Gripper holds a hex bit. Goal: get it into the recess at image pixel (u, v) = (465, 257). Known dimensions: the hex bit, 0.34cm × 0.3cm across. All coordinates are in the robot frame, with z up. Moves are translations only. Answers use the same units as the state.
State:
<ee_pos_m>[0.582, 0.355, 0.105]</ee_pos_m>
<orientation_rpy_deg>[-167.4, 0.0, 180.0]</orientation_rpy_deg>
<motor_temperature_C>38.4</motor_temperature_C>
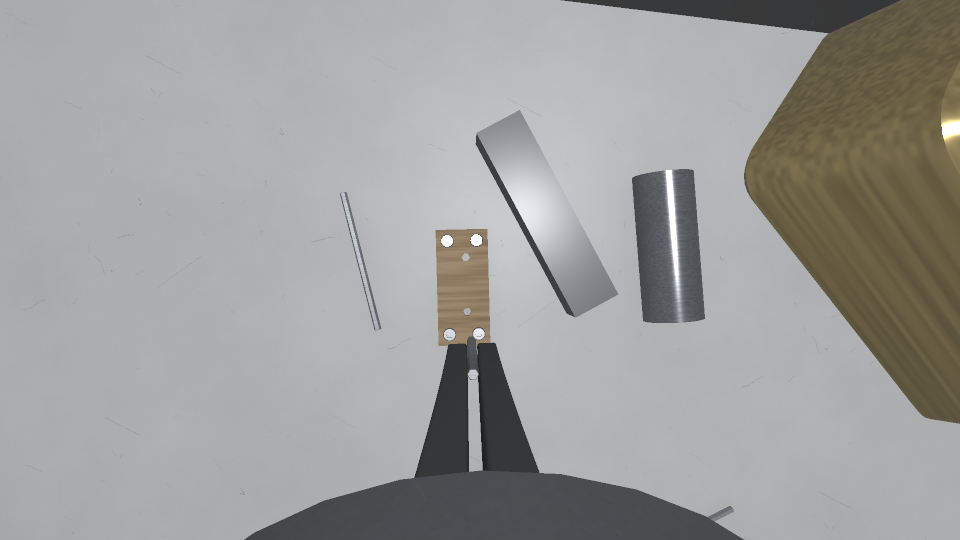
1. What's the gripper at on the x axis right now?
0.582 m
